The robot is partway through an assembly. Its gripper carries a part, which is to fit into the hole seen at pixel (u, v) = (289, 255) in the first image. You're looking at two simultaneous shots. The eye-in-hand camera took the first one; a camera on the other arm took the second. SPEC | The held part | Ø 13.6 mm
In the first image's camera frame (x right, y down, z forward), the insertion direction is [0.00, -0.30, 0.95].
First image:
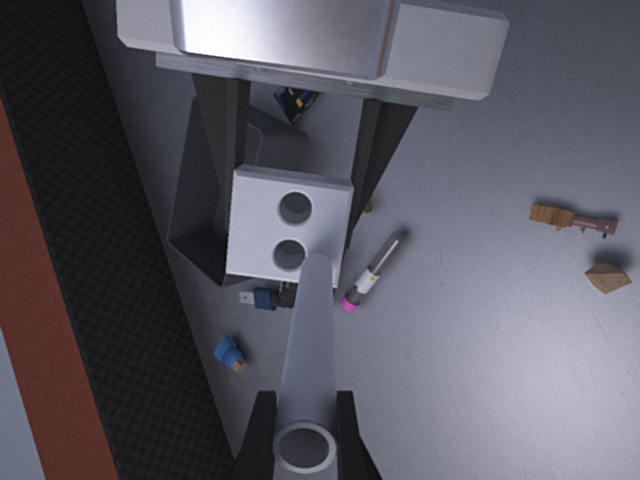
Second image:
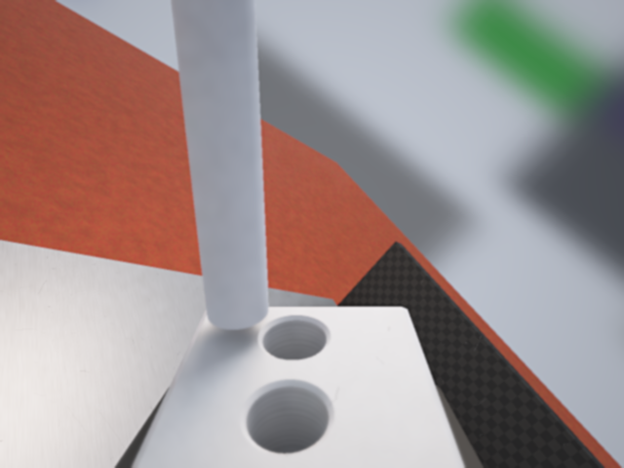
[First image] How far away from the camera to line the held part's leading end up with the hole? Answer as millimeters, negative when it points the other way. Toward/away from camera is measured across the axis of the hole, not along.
-2.7
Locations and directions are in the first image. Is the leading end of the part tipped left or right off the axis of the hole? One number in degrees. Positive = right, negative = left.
+1
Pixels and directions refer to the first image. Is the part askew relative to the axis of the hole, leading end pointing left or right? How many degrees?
1 deg right
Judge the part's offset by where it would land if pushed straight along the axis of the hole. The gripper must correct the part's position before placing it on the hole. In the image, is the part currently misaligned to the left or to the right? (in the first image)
To the right
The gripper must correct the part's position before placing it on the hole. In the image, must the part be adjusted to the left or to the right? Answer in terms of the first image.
To the left
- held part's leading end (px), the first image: (316, 268)
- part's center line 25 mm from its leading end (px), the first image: (315, 292)
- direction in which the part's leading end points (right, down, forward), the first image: [0.02, -0.30, 0.95]
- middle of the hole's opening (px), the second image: (294, 335)
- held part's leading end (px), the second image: (238, 311)
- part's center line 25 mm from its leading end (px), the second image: (229, 205)
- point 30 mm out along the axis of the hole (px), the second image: (290, 207)
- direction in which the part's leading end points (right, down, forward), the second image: [0.00, 0.92, 0.38]
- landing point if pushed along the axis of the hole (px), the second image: (239, 328)
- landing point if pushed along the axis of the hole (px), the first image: (316, 264)
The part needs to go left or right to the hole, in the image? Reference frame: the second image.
Right
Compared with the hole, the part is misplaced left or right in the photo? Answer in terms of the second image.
Left
